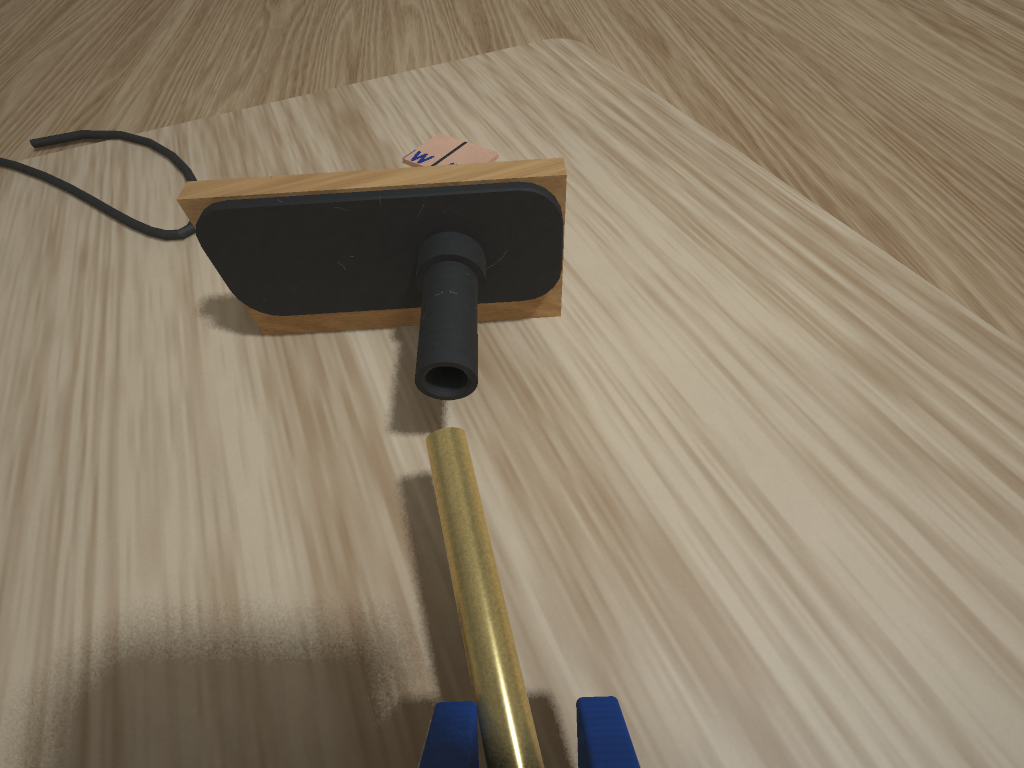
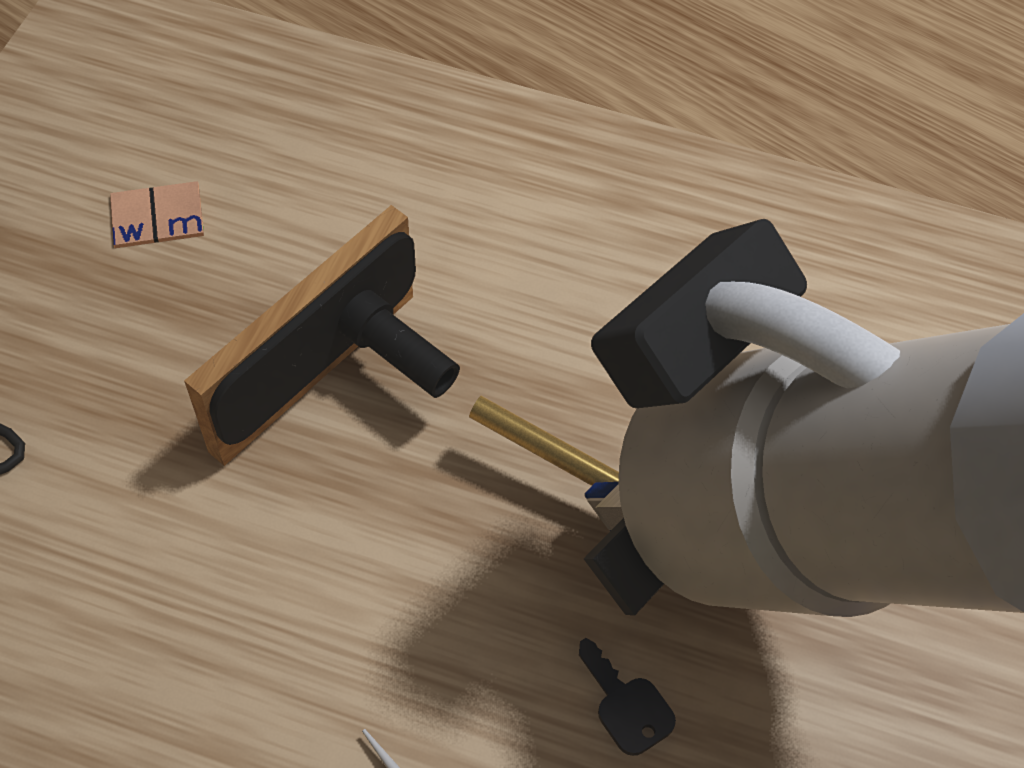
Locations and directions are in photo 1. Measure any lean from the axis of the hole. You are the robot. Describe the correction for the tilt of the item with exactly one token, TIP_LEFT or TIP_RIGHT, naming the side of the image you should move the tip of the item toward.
TIP_RIGHT
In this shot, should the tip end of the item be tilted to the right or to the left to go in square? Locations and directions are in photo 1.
It should be tilted to the right.
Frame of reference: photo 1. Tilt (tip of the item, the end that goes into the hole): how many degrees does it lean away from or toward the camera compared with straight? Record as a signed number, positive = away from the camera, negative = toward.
-4°
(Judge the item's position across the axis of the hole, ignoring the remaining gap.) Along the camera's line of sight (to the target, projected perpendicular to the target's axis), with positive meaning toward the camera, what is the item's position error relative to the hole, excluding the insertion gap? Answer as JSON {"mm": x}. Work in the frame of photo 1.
{"mm": -1.7}
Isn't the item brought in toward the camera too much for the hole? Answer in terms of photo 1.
No
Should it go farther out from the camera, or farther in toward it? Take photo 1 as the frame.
Farther in toward the camera, 1.7 mm.
